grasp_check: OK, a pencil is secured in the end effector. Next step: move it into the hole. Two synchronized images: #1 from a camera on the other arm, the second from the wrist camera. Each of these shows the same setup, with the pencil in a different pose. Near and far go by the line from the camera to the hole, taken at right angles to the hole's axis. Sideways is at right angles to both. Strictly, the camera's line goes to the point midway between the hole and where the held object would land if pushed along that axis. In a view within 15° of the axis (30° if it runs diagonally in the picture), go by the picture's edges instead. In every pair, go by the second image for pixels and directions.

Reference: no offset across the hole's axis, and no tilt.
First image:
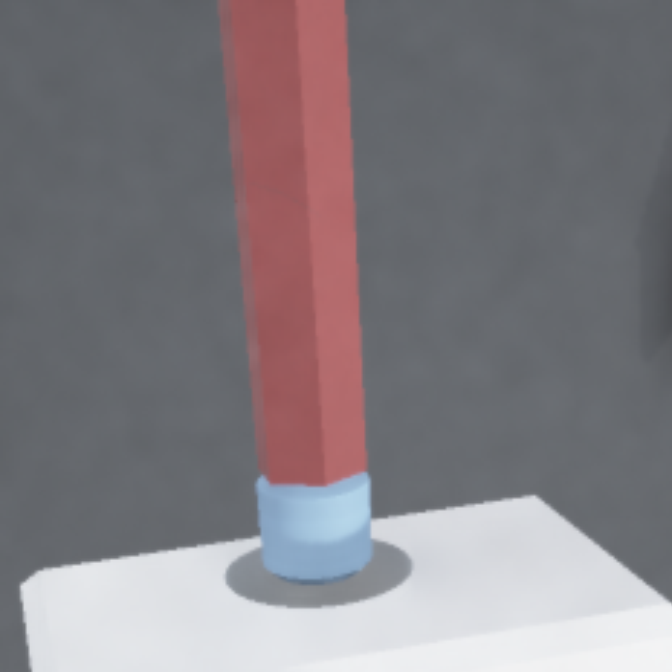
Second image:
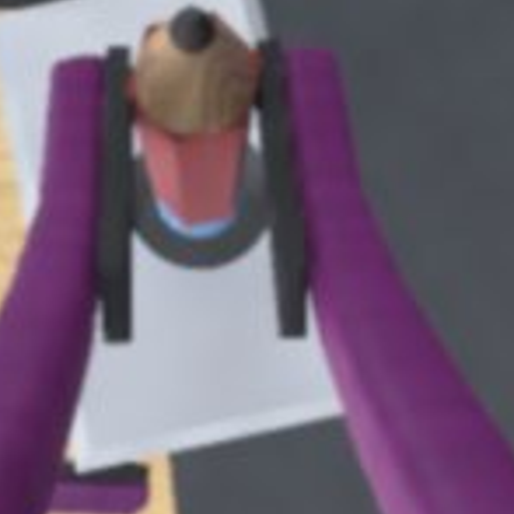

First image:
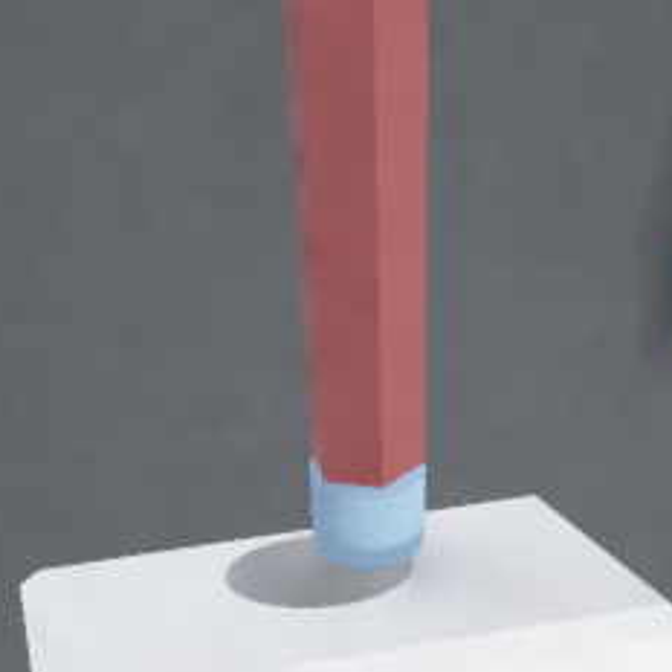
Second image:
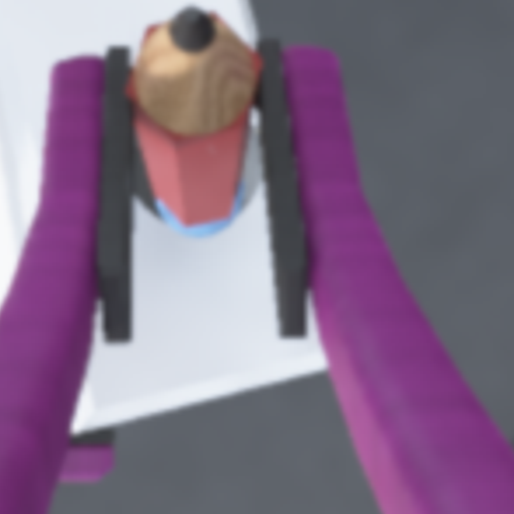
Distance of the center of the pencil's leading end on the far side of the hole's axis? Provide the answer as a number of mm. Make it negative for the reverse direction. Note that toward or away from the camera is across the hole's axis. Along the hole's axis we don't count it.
-2.1
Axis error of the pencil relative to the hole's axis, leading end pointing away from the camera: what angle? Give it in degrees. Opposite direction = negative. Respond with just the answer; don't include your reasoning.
15.2
